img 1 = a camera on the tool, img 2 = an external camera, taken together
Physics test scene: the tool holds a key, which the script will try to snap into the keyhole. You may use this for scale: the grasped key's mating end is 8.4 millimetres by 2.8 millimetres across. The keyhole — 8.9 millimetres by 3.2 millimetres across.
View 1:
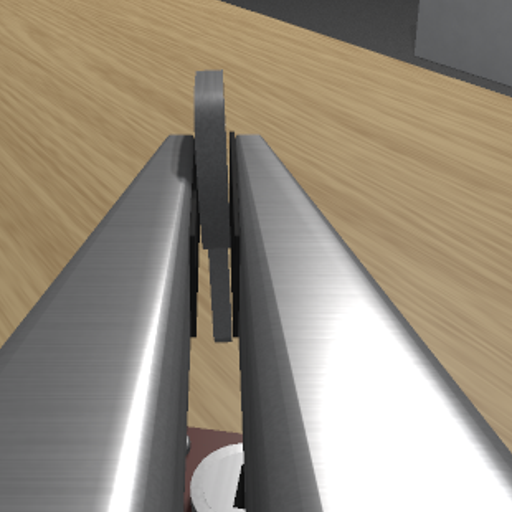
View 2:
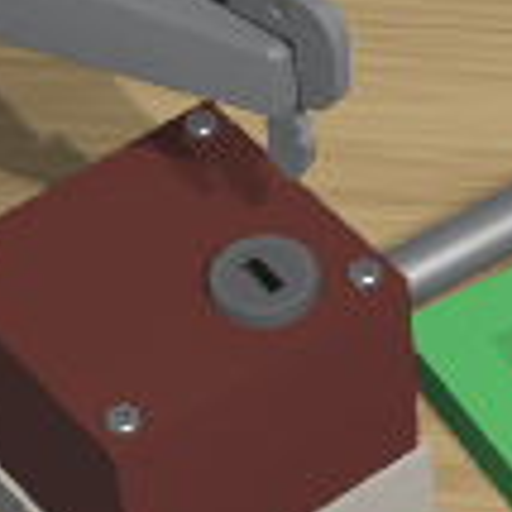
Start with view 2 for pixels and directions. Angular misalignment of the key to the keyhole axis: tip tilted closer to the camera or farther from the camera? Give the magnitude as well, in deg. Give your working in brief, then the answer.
Tip at [293, 174]
30 mm back along its center line: [288, 38]
If it were straight, that would be at [280, 38]
The difference has a component of 0.0 px closer to the camera
At about 4.36 px/mm, that's 0.0 / 4.36 = 0.0 mm
Its top leans asin(0.0 / 30) = 0° that way
So: 0 degrees
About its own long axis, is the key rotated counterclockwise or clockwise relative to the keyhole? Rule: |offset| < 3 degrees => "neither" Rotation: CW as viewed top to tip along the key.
counterclockwise
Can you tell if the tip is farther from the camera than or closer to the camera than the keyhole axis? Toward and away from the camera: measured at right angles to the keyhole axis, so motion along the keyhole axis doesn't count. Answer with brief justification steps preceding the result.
View 2: tip at [293, 174], keyhole at [263, 275]
View 1: tip at [223, 337], keyhole at [247, 486]
Let g be the gap along the axis, d the offset away from view 2's camera, and s the offset to the right in view 2
s ≈ 6.7 mm
In view 2 it looks 15.8 mm out along the axis: 0.68 g + 0.73 d - 0.01 s = 15.8
In view 1 it looks 21.4 mm out along the axis: 0.66 g - 0.56 d + 0.5 s = 21.4
Solving: g = 25.6 mm, d = -2.1 mm
So: closer
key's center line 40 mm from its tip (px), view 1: [209, 92]
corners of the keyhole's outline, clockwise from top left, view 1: [241, 464], [261, 466], [253, 510], [232, 507]
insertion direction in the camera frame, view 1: [0.02, 0.90, 0.43]
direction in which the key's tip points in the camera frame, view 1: [0.05, 0.91, 0.40]
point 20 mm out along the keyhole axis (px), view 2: [254, 192]
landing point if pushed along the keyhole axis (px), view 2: [303, 279]
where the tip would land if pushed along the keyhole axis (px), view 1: [225, 457]
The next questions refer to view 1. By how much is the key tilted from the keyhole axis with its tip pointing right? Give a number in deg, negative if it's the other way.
2
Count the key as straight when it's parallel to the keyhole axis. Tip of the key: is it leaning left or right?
Right.
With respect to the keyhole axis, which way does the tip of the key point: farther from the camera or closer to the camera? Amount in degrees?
closer, 2 degrees
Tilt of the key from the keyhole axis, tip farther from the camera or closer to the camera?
closer
